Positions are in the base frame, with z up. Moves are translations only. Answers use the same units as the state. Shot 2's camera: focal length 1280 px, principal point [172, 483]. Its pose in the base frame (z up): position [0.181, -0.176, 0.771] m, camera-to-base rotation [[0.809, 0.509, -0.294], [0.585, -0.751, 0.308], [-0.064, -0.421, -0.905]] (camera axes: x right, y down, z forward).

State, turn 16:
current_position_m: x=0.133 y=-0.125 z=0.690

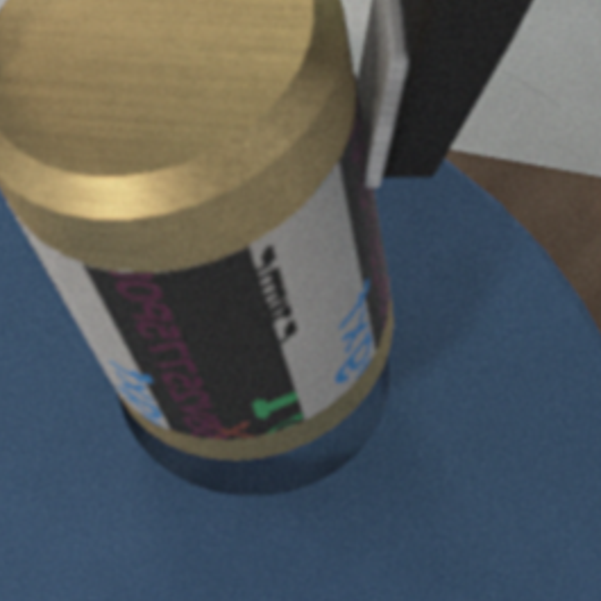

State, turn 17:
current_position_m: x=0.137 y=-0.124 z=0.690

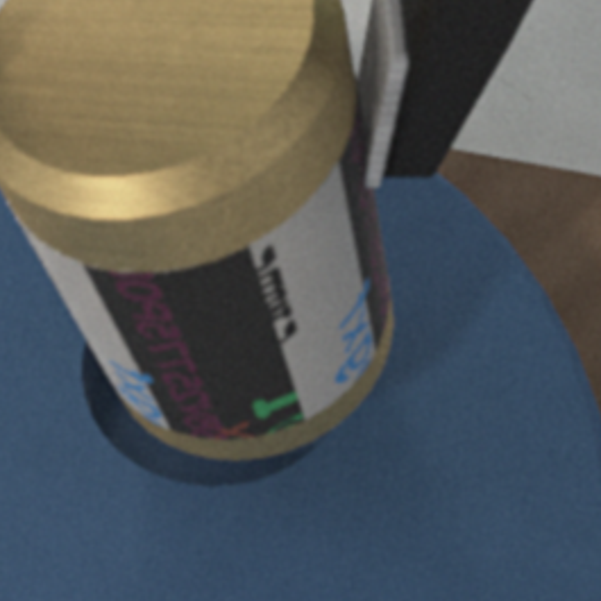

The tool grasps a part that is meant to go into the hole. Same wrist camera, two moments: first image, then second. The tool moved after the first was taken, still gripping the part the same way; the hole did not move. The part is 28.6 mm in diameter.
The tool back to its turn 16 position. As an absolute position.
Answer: x=0.133 y=-0.125 z=0.690

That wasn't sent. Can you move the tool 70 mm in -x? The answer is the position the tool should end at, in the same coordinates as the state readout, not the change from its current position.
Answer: x=0.067 y=-0.124 z=0.690
